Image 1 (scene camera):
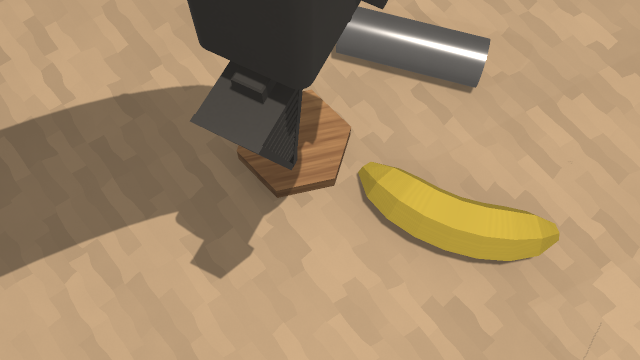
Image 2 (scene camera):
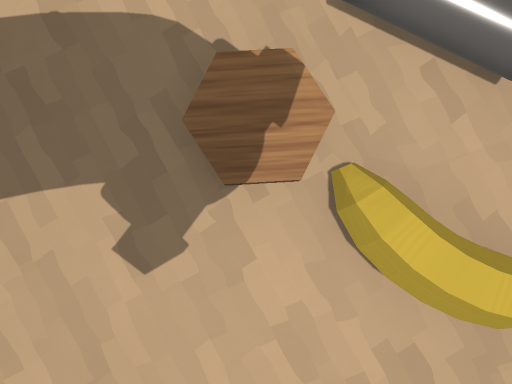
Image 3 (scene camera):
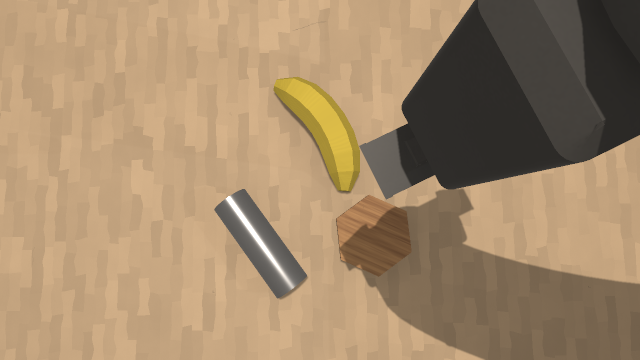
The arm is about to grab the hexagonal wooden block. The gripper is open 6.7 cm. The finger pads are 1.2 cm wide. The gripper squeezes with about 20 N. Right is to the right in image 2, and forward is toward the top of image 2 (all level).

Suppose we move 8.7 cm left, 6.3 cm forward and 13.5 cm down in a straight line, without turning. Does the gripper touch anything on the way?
No
